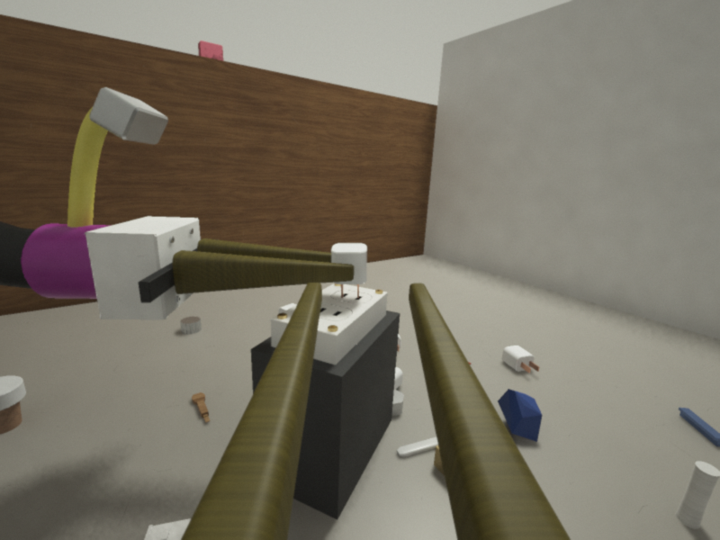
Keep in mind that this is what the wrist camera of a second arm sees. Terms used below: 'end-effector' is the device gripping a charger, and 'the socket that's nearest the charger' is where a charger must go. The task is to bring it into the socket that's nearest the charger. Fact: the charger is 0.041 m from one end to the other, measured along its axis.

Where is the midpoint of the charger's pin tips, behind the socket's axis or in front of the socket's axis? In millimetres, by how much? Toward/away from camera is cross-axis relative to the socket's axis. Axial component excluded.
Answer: Hard to tell from this view: somewhere between 5.0 mm in front and 5.0 mm behind. A closer look or another angle would help.

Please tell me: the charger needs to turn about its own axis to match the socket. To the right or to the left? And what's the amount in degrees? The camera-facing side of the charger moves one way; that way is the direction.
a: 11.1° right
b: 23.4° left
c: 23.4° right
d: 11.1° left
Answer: b

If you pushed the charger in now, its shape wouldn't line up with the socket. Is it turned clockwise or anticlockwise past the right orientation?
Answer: It's turned anticlockwise past it.

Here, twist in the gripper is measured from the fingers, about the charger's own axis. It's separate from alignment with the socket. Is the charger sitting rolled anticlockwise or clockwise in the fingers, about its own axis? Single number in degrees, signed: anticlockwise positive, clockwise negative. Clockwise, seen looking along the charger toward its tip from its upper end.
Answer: -5.4

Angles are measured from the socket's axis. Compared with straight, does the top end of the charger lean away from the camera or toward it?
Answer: toward

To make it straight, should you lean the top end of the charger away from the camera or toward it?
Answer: away

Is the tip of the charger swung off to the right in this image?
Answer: Yes.

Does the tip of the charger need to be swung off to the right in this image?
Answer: No.

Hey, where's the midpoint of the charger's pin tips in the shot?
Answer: [350, 296]

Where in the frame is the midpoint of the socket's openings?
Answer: [351, 296]

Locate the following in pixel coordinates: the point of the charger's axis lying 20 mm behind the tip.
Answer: [349, 273]

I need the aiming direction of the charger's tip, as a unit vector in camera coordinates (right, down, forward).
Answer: [0.01, 0.92, 0.40]

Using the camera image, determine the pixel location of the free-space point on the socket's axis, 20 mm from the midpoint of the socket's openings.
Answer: [352, 272]

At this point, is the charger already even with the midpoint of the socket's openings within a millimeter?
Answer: yes

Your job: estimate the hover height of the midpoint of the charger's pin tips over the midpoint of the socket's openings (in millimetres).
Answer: 0.8

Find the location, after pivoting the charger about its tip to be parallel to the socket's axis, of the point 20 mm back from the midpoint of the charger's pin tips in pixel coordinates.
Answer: [351, 272]

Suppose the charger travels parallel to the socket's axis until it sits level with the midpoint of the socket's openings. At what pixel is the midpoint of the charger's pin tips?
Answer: [350, 297]
